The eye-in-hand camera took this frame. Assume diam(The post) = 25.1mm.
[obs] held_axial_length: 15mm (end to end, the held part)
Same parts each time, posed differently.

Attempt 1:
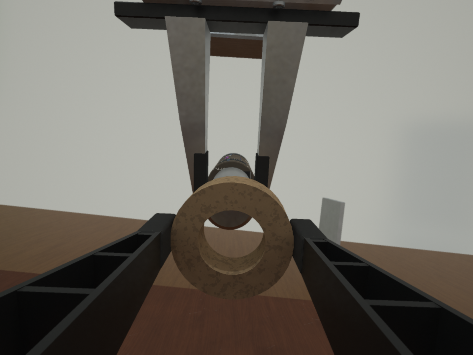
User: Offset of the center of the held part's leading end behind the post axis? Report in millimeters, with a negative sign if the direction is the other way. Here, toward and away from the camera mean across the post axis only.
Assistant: +7.7
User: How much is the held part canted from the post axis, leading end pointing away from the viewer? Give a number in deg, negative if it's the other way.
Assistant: -2
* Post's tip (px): (229, 205)
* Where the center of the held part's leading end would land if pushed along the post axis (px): (233, 221)

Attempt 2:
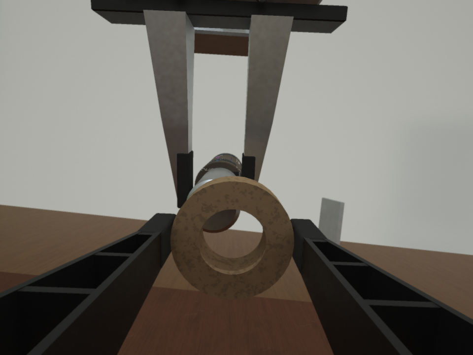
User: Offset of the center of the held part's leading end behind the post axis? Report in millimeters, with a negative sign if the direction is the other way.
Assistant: +6.5
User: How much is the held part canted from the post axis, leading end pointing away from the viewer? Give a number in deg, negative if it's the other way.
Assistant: 0
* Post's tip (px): (212, 207)
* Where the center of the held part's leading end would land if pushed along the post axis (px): (233, 225)

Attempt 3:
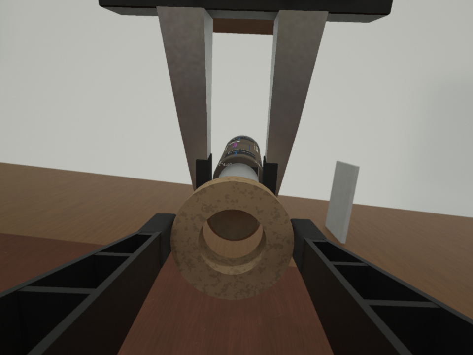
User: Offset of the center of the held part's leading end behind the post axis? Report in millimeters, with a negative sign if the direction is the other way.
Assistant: +3.9
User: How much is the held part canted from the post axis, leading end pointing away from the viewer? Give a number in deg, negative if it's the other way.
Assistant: +8
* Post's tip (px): (233, 217)
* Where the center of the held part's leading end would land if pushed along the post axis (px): (233, 225)

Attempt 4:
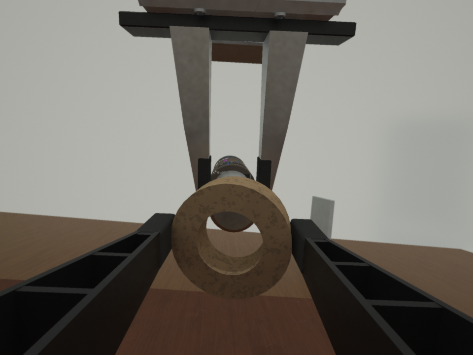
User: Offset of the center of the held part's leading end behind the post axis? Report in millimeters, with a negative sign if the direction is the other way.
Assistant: +5.3
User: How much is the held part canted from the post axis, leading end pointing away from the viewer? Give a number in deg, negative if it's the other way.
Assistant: -2
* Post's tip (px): (234, 208)
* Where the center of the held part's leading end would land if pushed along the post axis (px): (234, 219)

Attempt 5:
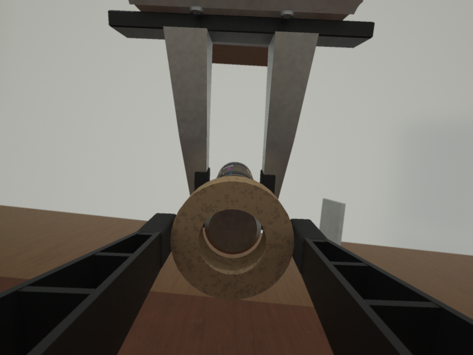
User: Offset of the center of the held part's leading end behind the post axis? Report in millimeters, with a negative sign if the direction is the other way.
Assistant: 0.0
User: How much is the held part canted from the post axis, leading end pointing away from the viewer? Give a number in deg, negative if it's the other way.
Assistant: 0
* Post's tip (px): (232, 228)
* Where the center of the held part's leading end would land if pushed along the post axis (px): (232, 228)

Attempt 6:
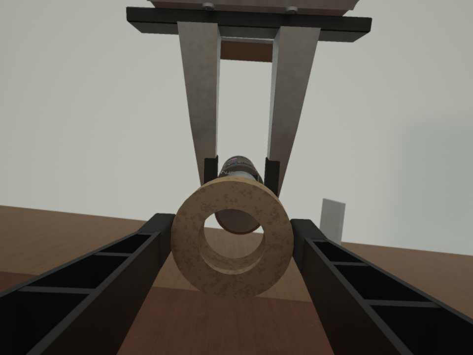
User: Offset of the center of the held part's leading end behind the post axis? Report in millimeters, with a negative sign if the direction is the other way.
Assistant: +5.7
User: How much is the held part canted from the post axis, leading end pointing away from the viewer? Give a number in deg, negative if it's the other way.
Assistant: 0
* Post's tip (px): (240, 210)
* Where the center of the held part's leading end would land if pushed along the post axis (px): (233, 222)
